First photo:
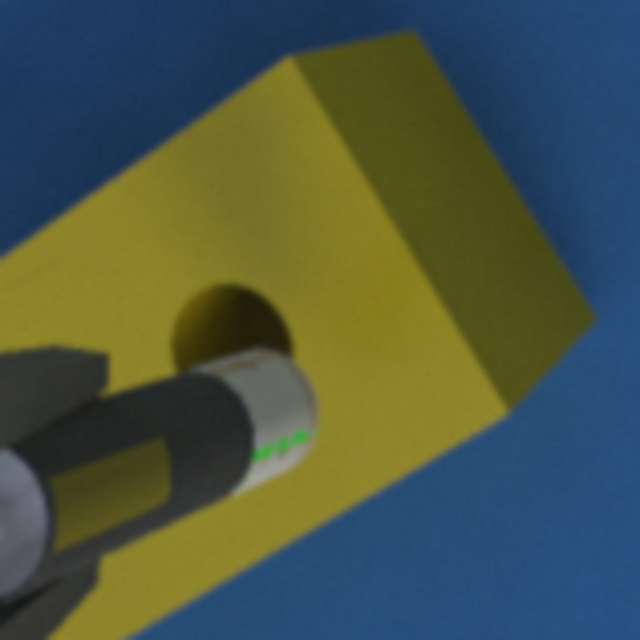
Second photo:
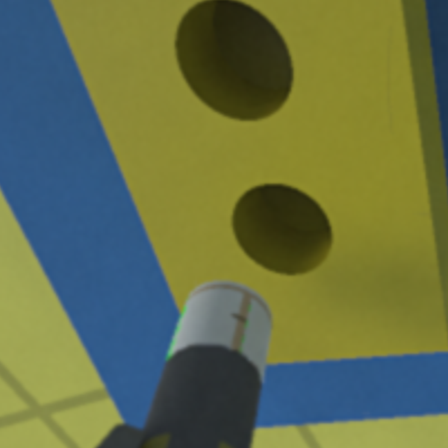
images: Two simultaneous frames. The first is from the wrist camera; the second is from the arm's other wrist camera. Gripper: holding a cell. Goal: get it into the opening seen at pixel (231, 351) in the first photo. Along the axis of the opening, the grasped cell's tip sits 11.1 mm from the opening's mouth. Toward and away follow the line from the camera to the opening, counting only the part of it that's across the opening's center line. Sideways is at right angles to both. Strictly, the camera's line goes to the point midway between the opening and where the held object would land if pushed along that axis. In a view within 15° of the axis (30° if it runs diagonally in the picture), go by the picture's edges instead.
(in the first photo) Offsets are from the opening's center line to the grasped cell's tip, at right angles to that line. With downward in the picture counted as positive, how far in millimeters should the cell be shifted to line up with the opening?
-2 mm
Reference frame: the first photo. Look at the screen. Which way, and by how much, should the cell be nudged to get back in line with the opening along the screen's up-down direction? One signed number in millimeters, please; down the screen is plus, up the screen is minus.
-2 mm
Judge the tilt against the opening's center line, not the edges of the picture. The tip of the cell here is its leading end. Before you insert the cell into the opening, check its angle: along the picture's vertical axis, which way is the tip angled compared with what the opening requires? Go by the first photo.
Down
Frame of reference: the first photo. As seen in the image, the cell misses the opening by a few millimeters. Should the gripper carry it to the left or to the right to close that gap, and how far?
To the left, 8 mm
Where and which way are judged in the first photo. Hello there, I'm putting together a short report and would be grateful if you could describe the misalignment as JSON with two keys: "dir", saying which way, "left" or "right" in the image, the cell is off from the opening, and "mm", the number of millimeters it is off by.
{"dir": "right", "mm": 8}
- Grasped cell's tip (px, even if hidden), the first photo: (265, 411)
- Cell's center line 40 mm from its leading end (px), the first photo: (16, 506)
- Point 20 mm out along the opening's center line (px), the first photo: (131, 410)
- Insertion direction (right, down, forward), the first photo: [0.37, 0.00, 0.93]
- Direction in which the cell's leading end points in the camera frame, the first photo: [0.37, 0.12, 0.92]
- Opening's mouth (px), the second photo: (282, 231)
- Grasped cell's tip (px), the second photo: (229, 314)
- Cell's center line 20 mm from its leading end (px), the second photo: (204, 417)
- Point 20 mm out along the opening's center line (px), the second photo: (245, 304)
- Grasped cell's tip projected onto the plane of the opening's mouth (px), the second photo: (250, 274)
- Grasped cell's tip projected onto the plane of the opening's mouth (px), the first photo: (313, 377)
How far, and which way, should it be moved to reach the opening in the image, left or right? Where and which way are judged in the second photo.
1 mm right
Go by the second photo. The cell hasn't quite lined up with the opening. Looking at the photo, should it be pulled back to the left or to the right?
It should be pulled back to the right.
